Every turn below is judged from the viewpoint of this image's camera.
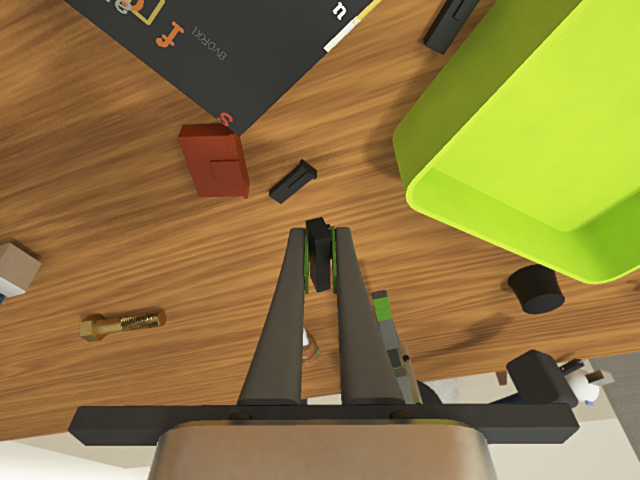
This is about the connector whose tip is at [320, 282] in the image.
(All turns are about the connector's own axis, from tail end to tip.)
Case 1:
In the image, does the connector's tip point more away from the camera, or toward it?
away

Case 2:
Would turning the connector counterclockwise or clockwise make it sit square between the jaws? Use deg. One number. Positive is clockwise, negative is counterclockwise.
19

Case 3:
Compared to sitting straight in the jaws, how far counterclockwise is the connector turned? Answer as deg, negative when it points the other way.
19
